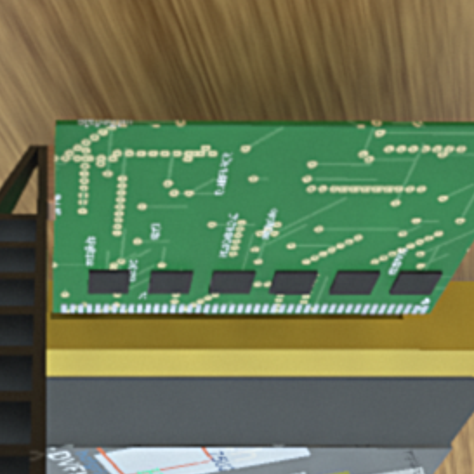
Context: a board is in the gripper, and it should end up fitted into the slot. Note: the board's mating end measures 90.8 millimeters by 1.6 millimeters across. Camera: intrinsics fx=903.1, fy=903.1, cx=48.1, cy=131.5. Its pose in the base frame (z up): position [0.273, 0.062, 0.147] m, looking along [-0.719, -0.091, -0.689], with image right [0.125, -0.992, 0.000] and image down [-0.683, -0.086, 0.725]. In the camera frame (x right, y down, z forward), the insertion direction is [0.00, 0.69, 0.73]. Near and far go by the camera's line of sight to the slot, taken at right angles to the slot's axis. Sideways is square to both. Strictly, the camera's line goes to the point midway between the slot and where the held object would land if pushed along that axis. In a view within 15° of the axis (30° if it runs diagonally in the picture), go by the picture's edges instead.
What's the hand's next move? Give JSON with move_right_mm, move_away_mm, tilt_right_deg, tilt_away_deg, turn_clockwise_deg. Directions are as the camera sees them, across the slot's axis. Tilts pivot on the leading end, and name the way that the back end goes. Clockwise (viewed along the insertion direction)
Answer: {"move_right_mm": -3.0, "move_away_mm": 7.6, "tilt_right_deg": -1, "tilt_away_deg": 1, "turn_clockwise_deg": 0}
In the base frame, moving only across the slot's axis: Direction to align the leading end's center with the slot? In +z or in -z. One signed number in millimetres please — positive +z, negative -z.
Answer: -8.2
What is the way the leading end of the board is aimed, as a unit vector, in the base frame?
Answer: [-0.99, -0.12, -0.02]
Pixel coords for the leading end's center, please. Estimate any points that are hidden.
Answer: (240, 310)
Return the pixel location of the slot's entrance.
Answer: (226, 315)
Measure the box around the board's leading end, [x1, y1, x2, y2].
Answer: [61, 307, 420, 313]
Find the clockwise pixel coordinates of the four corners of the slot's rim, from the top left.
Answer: (56, 311), (395, 311), (397, 319), (56, 319)
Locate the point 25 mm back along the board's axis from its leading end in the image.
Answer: (259, 251)
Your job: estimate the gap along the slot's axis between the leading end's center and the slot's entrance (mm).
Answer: 15.3
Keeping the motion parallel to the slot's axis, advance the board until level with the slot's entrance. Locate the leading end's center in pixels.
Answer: (231, 343)
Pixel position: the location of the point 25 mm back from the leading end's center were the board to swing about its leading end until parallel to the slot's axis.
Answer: (258, 248)
